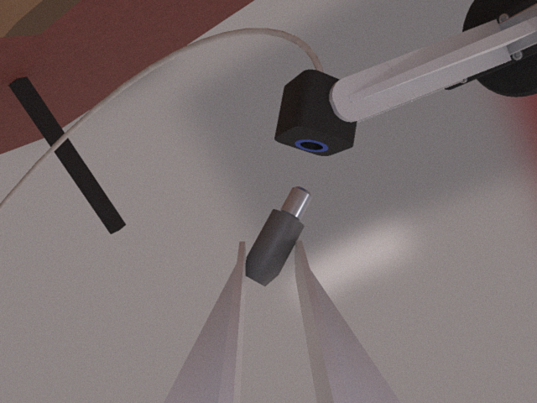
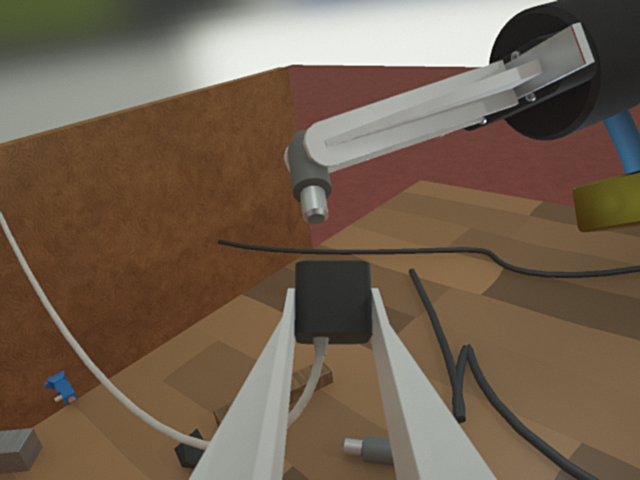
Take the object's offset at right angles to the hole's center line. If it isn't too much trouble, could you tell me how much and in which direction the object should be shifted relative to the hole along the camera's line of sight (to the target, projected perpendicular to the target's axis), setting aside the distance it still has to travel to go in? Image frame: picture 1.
2 mm toward the camera

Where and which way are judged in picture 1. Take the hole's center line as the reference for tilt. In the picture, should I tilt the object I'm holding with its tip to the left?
Yes

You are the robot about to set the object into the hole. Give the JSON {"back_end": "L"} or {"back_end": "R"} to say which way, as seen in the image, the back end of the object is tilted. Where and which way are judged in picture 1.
{"back_end": "L"}
